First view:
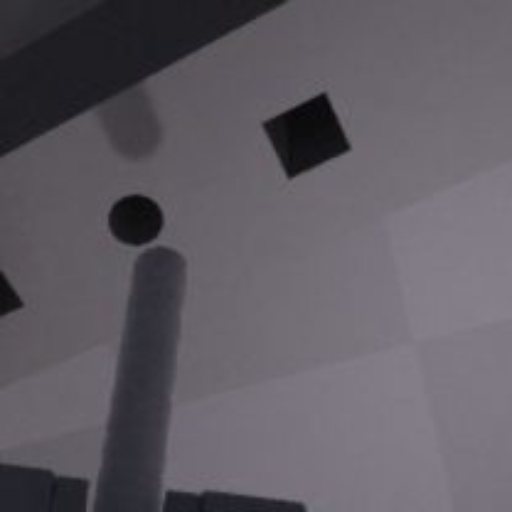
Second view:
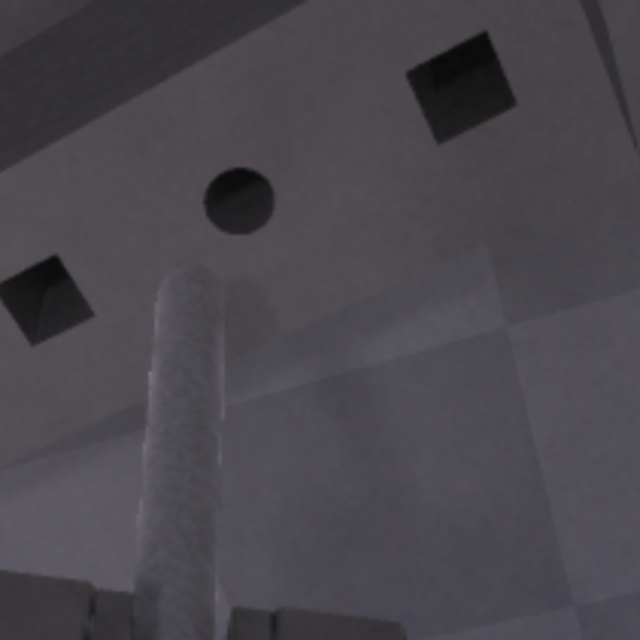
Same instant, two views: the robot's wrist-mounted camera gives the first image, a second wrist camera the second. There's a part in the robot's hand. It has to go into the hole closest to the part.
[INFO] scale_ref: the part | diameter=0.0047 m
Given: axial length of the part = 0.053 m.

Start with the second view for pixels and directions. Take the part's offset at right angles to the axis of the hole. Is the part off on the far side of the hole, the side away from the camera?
Yes
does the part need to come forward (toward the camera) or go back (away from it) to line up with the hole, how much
forward, 2 mm
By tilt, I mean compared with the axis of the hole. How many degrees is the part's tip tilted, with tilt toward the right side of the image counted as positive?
-1.7°
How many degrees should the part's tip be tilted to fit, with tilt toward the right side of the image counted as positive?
1.7°
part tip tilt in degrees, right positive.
-1.7
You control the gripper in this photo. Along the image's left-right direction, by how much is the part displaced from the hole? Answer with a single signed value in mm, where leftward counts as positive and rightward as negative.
+3 mm
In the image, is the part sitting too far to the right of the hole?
No
